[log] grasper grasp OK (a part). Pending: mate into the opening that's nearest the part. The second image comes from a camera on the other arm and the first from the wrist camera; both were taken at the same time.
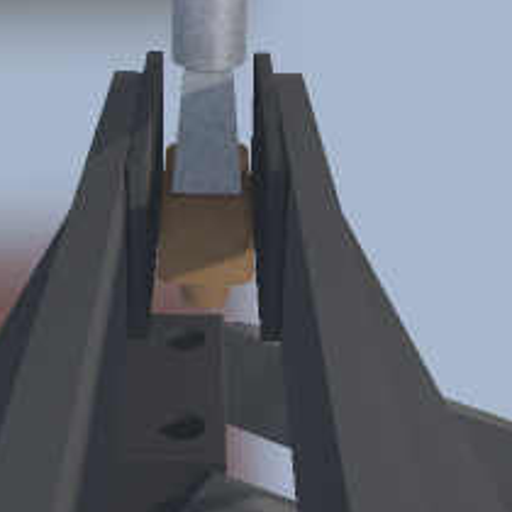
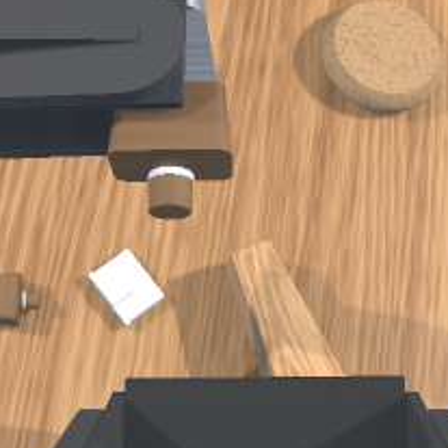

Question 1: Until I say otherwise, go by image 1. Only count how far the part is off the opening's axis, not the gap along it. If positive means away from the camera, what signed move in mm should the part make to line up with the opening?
+2.4 mm
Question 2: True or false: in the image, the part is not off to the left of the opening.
True
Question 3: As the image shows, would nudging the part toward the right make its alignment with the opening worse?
Yes
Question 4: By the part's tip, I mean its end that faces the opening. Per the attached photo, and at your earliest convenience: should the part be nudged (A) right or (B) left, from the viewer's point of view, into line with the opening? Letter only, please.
B
